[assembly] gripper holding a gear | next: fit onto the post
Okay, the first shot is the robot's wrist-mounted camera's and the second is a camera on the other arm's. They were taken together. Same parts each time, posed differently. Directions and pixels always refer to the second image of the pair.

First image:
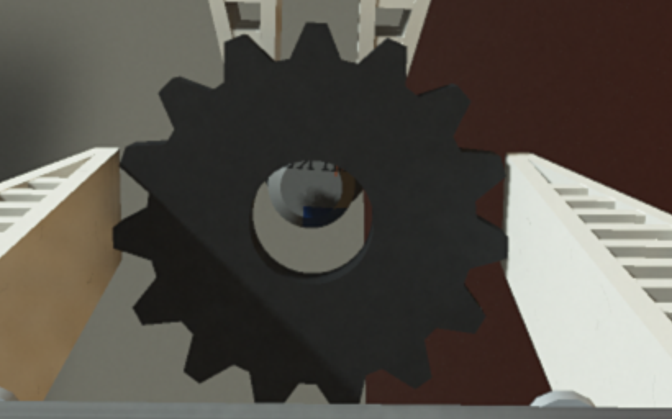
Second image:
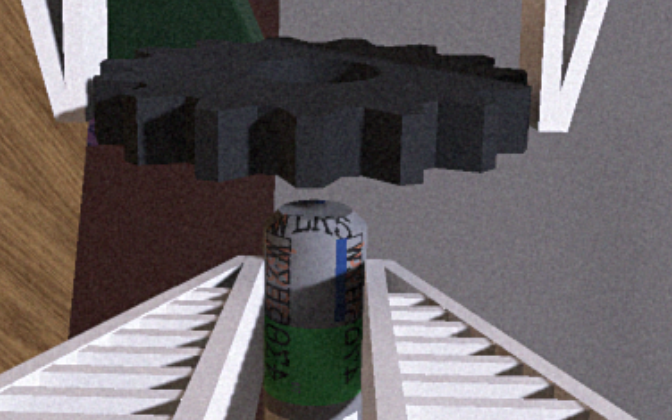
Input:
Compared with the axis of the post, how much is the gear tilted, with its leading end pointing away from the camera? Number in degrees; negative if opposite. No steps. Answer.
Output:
0.0

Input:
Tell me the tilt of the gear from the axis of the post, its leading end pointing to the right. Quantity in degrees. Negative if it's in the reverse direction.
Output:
0.0

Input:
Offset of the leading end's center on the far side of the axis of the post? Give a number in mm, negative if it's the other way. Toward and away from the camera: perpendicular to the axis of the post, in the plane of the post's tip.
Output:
+2.7

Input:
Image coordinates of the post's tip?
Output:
[315, 209]

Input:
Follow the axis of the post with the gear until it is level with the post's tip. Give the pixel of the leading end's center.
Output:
[312, 203]

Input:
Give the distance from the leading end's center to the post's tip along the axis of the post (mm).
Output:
9.9 mm

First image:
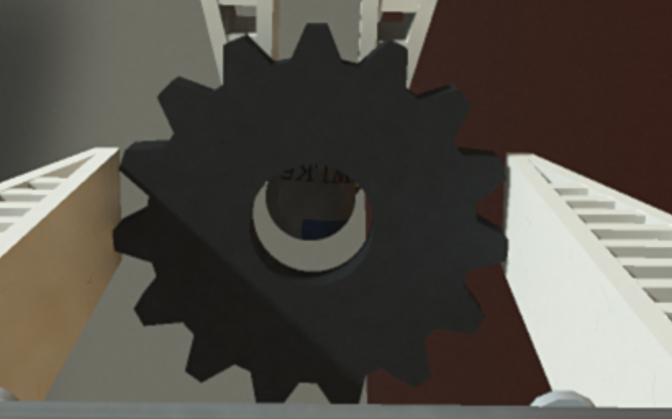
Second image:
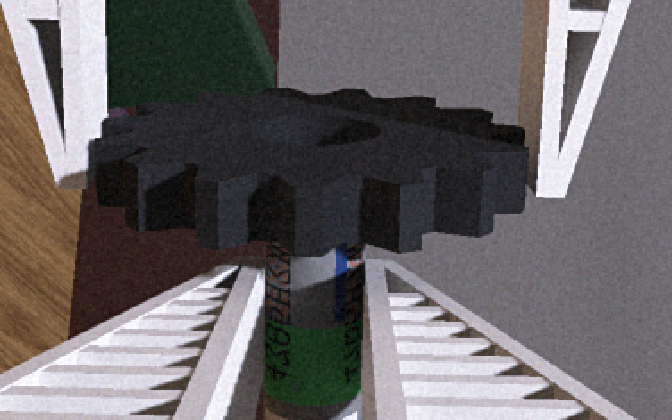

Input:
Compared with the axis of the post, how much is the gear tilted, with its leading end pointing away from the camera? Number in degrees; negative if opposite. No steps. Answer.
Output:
+0.1

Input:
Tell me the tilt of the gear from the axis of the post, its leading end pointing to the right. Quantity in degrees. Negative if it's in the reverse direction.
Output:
+0.1

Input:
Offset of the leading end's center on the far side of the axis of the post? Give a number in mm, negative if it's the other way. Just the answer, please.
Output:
+1.6

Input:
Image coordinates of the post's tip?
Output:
[315, 209]

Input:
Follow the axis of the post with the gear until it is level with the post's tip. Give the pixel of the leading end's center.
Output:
[312, 206]

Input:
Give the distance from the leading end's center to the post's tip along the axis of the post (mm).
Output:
2.5 mm
